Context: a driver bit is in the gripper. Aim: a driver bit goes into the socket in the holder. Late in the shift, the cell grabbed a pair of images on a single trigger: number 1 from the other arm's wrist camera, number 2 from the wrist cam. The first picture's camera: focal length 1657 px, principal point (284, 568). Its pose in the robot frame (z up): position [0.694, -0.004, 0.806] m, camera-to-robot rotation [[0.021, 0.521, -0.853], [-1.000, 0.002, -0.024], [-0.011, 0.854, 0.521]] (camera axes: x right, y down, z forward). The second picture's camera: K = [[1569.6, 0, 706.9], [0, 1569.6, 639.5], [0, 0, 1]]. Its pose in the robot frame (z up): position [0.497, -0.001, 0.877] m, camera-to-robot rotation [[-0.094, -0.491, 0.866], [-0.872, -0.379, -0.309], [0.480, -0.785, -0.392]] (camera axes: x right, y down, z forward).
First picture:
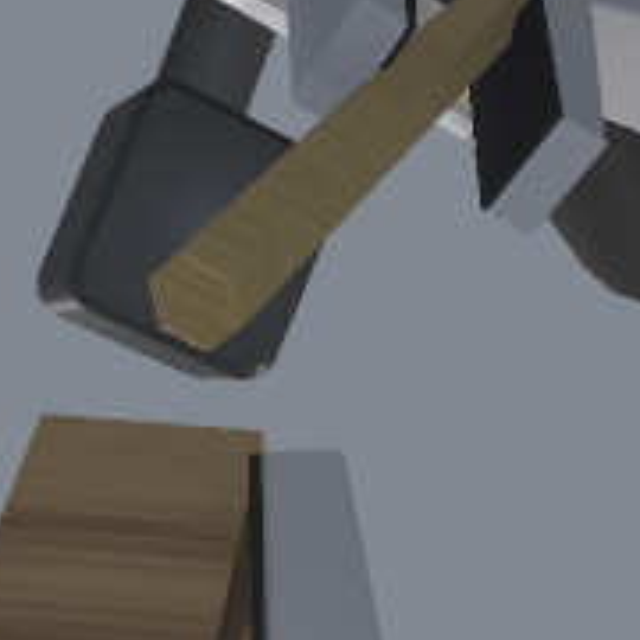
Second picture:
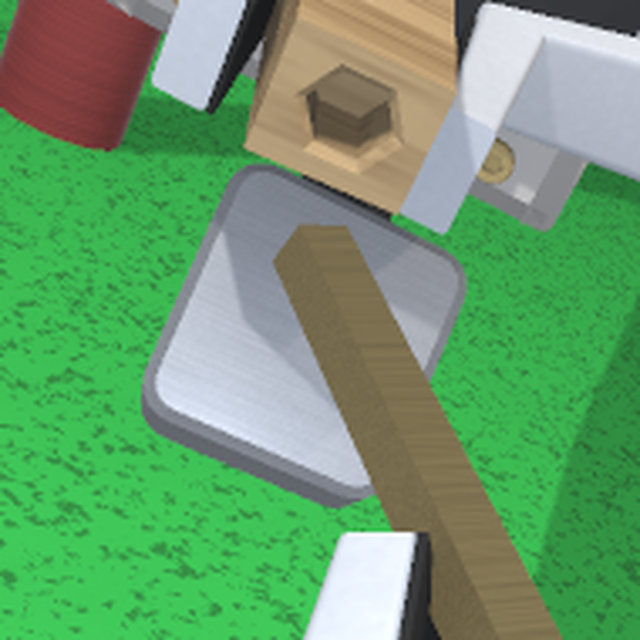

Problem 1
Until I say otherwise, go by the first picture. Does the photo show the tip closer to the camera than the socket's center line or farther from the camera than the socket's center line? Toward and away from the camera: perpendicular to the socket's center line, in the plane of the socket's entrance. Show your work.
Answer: The first picture: tip at (192, 304), socket at (157, 500)
The second picture: tip at (318, 259), socket at (350, 120)
Let g be the gap along the axis, d the offset away from the first picture's camera, and s the offset to the right in the first picture
s ≈ -1.2 mm
In the first picture it looks 11.4 mm out along the axis: 0.67 g - 0.75 d - 0.01 s = 11.4
In the second picture it looks 9.2 mm out along the axis: 0.43 g - 0.9 d + 0.03 s = 9.2
Solving: g = 11.8 mm, d = -4.6 mm
Final answer: closer
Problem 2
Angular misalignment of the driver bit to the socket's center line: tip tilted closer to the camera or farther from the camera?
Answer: closer
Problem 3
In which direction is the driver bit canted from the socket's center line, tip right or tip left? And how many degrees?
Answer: 16° left
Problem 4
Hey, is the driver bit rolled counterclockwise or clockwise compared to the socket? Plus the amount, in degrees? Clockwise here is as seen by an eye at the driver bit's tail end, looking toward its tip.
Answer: 16° counterclockwise
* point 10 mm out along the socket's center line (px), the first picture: (189, 391)
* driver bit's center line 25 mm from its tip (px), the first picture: (347, 152)
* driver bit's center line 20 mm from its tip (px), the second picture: (400, 429)
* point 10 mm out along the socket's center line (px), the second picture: (344, 187)
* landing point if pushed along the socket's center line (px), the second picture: (326, 174)
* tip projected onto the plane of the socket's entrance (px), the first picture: (153, 432)
